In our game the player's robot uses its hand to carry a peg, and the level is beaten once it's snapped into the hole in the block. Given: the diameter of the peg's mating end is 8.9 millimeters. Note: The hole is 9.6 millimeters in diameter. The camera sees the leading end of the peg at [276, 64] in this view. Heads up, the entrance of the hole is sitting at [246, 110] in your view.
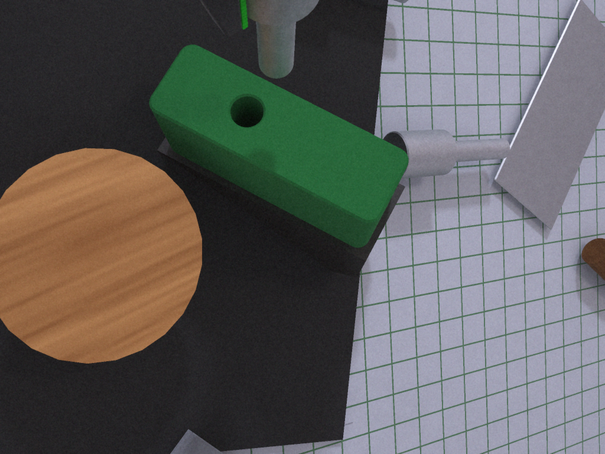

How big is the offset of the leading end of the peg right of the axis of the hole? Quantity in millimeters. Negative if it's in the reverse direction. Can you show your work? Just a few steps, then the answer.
Tip at [276, 64], hole at [246, 110]
Gap along the axis ≈ 22.5 mm
Pushed straight in, it lands at [278, 101]
Its miss has a component of 32.7 px right
Scale that way ≈ 3.48 px/mm
Offset = 32.7 / 3.48 = 9.4 mm
Answer: 9.4

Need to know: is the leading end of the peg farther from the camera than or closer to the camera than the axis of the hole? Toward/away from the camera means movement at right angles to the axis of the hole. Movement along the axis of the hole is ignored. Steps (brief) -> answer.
Tip at [276, 64], hole at [246, 110]
Gap along the axis ≈ 22.5 mm
Pushed straight in, it lands at [278, 101]
Its miss has a component of 5.9 px farther from the camera
Scale that way ≈ 3.23 px/mm
Offset = 5.9 / 3.23 = 1.8 mm
Answer: Farther
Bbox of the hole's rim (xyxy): [230, 95, 263, 126]
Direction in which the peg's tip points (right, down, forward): [-0.04, 0.21, 0.98]
